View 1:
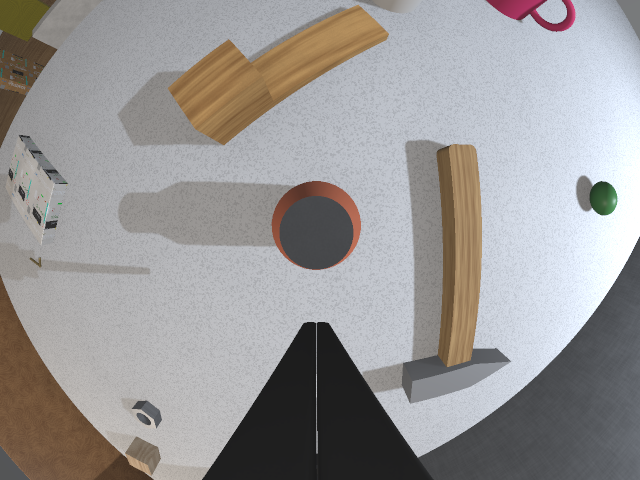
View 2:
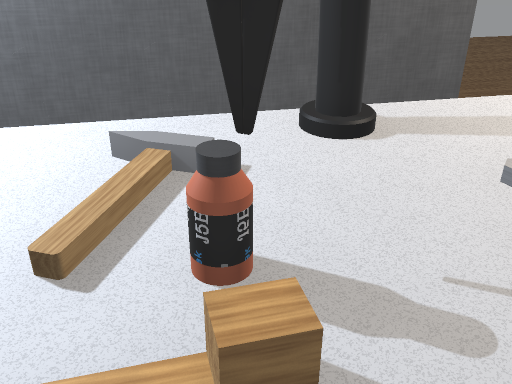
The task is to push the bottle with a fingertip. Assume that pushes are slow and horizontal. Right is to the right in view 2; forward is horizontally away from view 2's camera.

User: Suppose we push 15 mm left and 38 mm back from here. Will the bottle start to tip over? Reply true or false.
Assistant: true
